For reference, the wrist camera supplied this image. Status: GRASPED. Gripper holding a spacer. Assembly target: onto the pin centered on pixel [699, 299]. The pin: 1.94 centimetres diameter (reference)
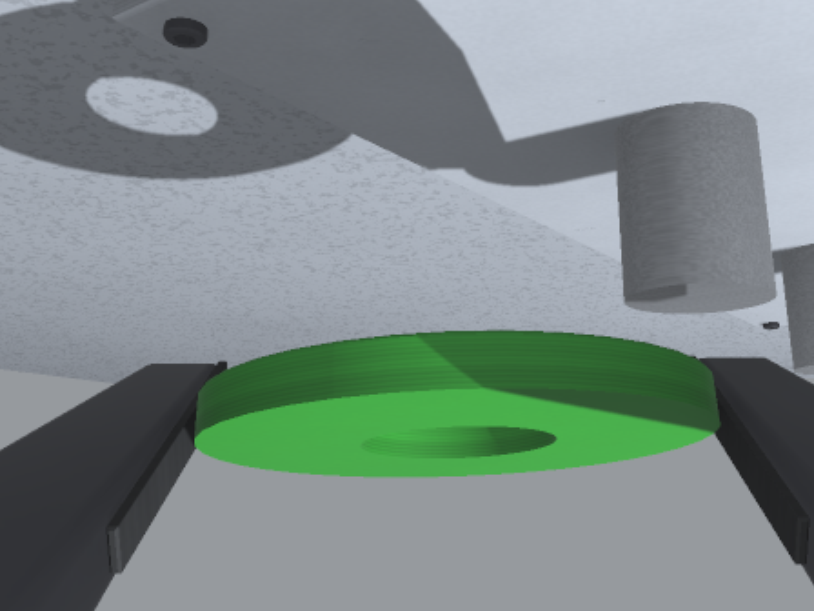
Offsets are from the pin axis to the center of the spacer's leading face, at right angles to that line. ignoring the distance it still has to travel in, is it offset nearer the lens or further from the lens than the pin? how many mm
nearer the lens, 17.9 mm

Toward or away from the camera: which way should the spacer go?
Away from the camera

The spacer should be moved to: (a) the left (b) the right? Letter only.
b

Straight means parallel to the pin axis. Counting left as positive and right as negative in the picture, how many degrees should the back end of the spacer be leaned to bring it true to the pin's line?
3°

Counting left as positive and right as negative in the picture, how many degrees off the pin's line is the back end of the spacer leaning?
-3°

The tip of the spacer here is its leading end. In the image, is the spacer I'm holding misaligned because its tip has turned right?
No

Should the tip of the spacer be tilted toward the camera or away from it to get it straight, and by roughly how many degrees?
Toward the camera, 5°

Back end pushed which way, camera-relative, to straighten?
Away from the camera.
